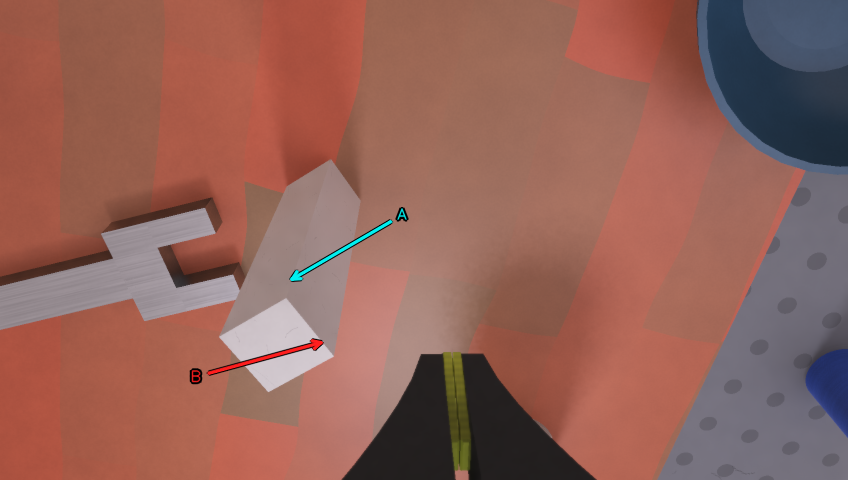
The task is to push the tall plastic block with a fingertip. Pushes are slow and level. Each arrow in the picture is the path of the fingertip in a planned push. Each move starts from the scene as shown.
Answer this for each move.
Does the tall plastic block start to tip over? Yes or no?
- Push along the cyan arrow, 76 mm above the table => Yes
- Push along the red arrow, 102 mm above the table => Yes
